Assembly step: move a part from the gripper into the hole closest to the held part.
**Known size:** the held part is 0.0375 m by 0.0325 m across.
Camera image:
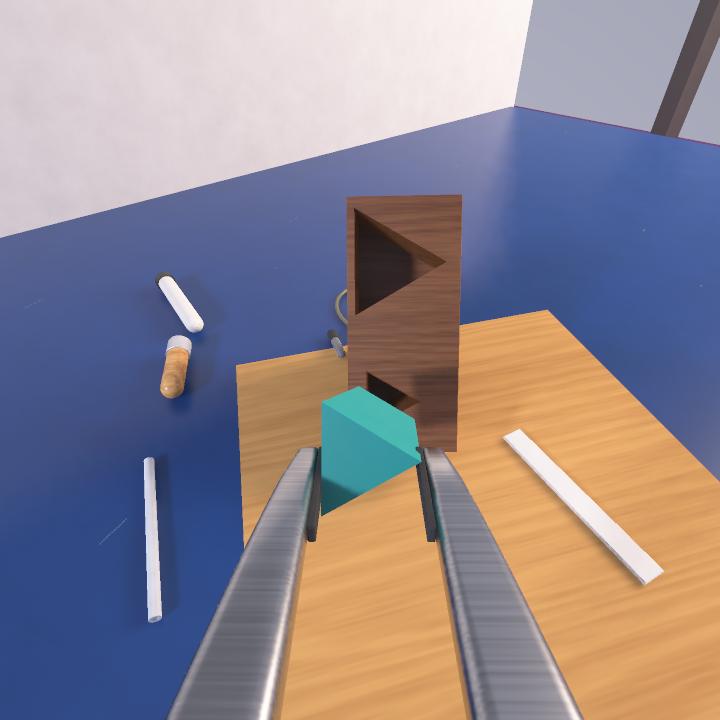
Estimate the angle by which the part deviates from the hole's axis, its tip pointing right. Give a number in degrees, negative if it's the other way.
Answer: +4
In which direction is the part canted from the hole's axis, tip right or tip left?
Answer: right
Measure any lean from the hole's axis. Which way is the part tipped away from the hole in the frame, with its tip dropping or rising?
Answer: dropping
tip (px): (377, 418)
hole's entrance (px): (385, 402)
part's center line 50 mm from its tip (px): (370, 431)
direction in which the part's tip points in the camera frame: [0.11, 0.01, 0.99]
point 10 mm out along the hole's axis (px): (385, 405)
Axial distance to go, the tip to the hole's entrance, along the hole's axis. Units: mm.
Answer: Unclear from nearly end-on: about 28 to 59 mm. A side view would help.
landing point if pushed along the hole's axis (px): (377, 402)
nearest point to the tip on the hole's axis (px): (385, 418)
